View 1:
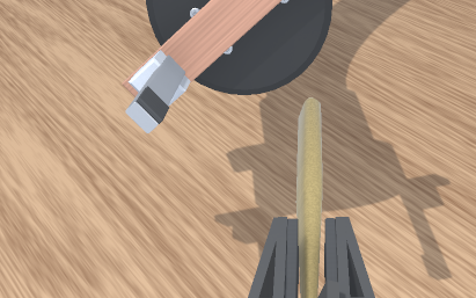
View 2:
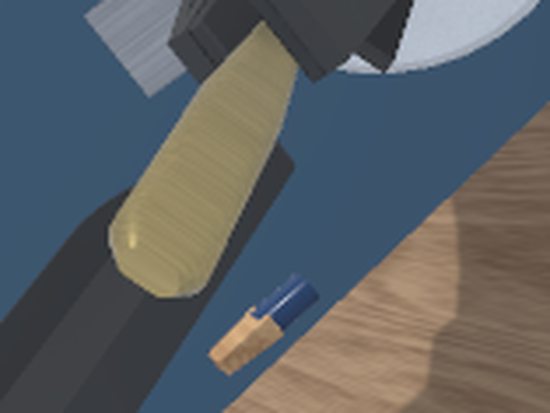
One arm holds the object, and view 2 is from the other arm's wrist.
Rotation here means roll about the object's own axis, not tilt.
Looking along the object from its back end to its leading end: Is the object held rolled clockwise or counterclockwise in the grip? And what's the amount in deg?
clockwise, 18 deg

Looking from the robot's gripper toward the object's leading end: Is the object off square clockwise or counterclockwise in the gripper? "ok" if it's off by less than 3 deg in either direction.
clockwise
